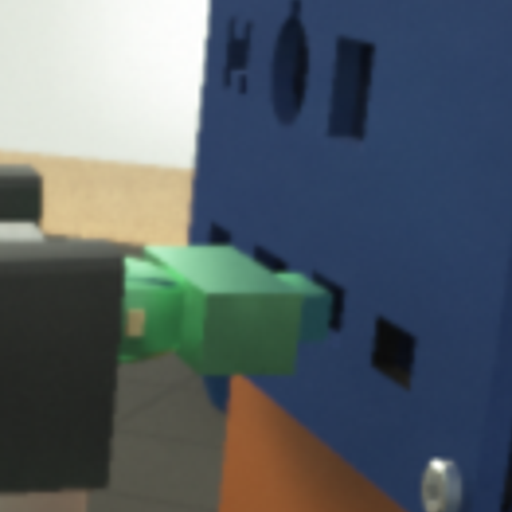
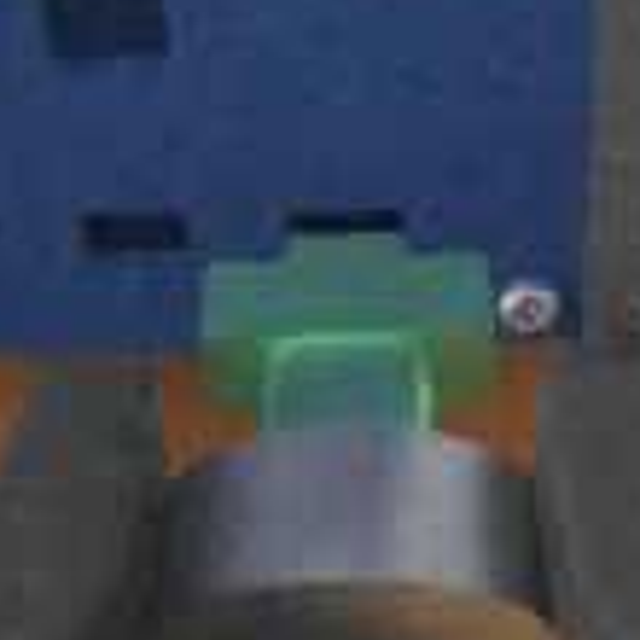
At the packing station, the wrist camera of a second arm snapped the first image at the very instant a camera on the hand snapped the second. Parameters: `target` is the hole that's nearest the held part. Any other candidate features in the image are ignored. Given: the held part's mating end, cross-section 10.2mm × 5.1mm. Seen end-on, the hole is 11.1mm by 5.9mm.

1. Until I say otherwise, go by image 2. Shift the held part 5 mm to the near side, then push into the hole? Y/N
No. That move goes the wrong way. Move the held part 5 mm to the far side. Then guide it straight in.

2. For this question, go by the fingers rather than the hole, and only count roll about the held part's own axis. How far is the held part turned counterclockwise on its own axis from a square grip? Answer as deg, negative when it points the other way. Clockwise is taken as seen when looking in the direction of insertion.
3
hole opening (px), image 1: (392, 352)
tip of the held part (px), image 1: (313, 307)
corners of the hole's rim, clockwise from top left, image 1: (376, 313), (416, 337), (409, 392), (370, 365)
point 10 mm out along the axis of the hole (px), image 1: (304, 353)
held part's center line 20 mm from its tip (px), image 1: (131, 308)
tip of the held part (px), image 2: (348, 255)
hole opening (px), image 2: (346, 235)
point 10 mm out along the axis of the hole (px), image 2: (346, 300)
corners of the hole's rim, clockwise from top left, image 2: (287, 213), (402, 209), (404, 257), (291, 261)
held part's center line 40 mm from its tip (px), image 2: (349, 605)
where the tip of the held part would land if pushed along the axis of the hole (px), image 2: (348, 193)
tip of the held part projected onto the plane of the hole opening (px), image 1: (400, 306)
